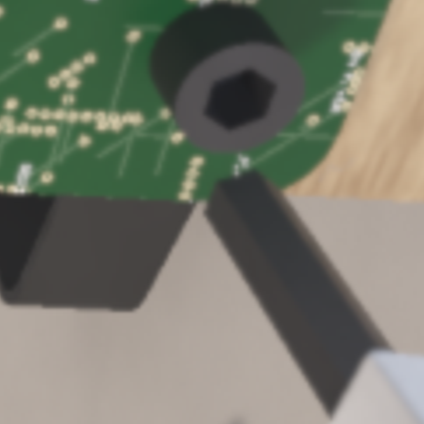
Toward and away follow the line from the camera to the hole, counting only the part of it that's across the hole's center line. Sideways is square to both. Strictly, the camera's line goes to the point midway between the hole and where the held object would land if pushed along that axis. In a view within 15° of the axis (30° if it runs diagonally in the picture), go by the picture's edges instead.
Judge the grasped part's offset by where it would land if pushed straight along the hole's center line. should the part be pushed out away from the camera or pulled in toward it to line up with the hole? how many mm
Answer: pushed out away from the camera, 4.1 mm

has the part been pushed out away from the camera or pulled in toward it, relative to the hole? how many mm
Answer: pulled in toward the camera, 4.1 mm

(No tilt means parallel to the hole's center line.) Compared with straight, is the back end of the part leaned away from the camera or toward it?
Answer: Toward the camera

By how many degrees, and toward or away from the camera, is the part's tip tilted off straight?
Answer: 2 degrees, away from the camera.

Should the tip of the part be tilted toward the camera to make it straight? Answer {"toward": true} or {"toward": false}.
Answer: {"toward": true}

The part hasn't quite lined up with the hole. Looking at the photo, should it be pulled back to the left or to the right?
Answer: It should be pulled back to the right.
